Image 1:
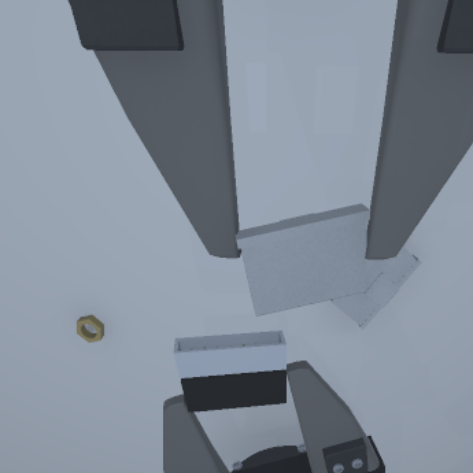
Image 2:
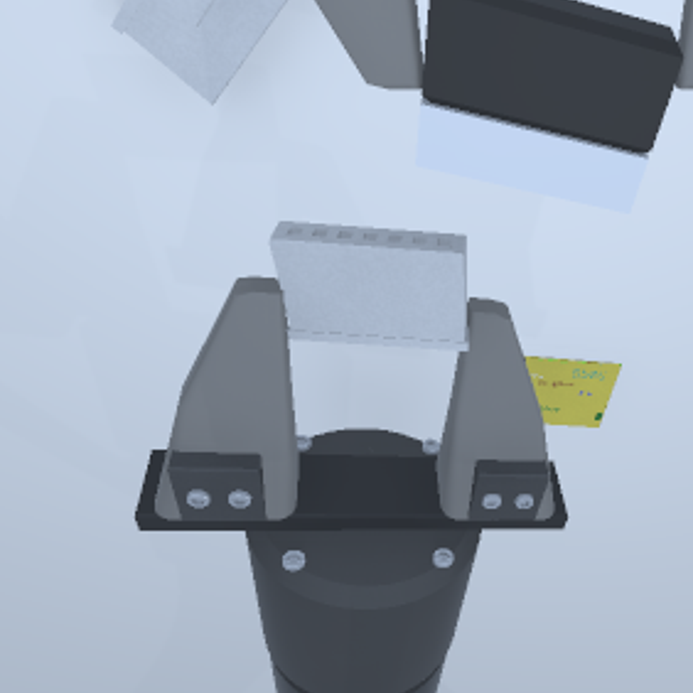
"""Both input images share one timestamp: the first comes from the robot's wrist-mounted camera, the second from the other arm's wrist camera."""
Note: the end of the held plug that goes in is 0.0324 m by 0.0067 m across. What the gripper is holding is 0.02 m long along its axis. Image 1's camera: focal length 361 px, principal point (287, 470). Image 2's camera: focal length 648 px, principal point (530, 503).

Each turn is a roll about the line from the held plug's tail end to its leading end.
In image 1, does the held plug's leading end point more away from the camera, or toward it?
Away

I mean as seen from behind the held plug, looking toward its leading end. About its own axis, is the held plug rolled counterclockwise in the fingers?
Yes
